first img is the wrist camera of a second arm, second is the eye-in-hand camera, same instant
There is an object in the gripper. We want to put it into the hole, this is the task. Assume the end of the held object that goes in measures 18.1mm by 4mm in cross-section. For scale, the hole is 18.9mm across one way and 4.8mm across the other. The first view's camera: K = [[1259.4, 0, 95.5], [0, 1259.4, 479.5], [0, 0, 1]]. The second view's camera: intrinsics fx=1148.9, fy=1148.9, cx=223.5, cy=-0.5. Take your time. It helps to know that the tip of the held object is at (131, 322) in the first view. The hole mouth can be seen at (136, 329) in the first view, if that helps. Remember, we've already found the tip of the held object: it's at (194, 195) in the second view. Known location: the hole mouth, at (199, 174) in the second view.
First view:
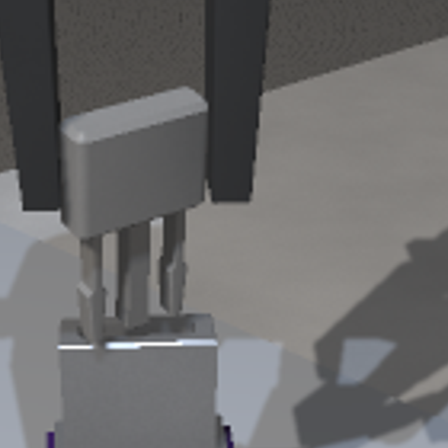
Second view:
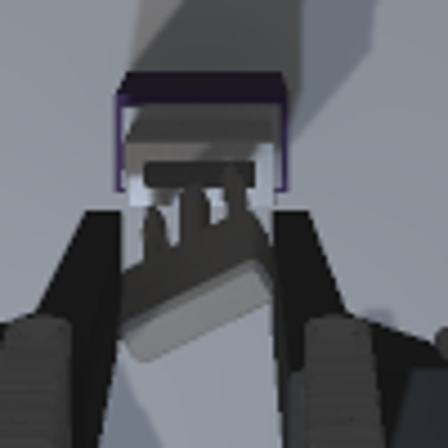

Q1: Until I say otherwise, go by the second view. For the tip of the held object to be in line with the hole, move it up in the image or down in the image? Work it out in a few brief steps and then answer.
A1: Tip at (194, 195), hole at (199, 174)
Gap along the axis ≈ 2.6 mm
Pushed straight in, it lands at (194, 191)
Its miss has a component of 16.4 px down in the image
Scale that way ≈ 5.89 px/mm
Offset = 16.4 / 5.89 = 2.8 mm
Answer: up
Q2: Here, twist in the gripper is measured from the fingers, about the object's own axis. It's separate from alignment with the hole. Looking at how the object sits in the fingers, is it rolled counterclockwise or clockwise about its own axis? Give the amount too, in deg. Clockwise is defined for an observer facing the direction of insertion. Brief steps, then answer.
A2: Across its tip, its midline runs from (151, 217) to (238, 173)
Square in the fingers, that would run from (145, 195) to (243, 194)
So it's rolled about 28° counterclockwise
Answer: counterclockwise, 28 deg
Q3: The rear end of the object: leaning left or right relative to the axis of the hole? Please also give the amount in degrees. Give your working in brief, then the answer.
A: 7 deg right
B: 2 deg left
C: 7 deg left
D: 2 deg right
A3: Tip at (194, 195)
30 mm back along its center line: (196, 291)
If it were straight, that would be at (189, 251)
The difference has a component of 7.2 px right
At about 7.19 px/mm, that's 7.2 / 7.19 = 1.0 mm
Its rear end leans asin(1.0 / 30) = 2° that way, so its tip points left
Answer: D
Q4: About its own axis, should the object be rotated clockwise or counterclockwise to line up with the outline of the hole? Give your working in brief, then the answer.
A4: Across its tip, its midline runs from (151, 217) to (238, 173)
Matched to the hole, that would run from (145, 195) to (243, 194)
So it's rolled about 29° counterclockwise
Answer: clockwise
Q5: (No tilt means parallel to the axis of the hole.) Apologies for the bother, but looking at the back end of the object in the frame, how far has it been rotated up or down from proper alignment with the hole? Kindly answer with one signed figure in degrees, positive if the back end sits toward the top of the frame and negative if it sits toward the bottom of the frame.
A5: -11°
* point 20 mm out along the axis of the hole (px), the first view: (133, 210)
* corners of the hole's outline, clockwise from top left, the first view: (78, 325), (193, 320), (196, 333), (78, 337)
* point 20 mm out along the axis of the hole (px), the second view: (197, 207)
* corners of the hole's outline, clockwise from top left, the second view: (142, 160), (256, 160), (256, 188), (143, 188)
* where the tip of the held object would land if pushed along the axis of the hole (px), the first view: (132, 336)
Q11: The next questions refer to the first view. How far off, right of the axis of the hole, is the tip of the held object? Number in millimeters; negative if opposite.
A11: -0.7
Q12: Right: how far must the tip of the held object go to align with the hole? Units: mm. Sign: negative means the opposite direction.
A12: 0.7
